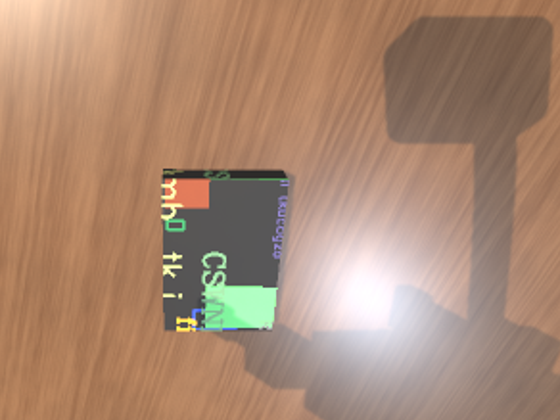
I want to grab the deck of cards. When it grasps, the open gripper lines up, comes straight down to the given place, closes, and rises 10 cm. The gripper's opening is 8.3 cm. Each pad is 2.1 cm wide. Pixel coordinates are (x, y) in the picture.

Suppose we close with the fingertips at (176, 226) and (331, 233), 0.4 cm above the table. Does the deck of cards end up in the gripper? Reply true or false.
false
